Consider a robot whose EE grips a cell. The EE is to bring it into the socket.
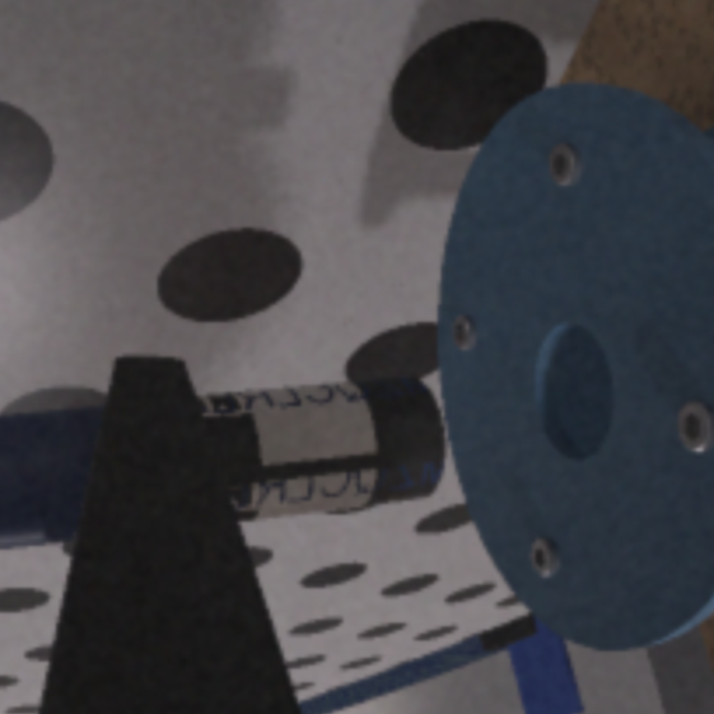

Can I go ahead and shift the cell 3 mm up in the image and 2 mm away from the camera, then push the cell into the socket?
Yes. It's already straight, so go ahead.
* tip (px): x=420, y=436
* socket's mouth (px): x=571, y=391
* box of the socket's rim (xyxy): [534, 323, 613, 459]
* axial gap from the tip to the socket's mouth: 18 mm
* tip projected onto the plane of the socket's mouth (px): x=584, y=418
